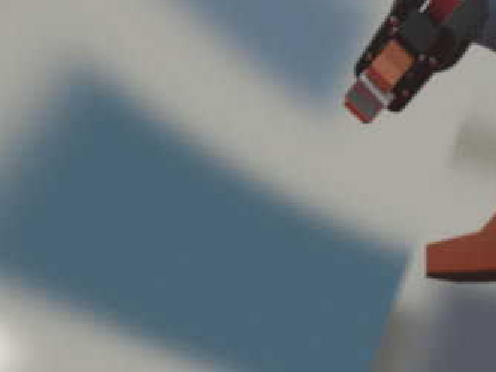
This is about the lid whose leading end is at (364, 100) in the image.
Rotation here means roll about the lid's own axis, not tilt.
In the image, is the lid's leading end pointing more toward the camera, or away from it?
toward

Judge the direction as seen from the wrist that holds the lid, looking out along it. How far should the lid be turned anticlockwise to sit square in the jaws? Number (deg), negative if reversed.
-3.3
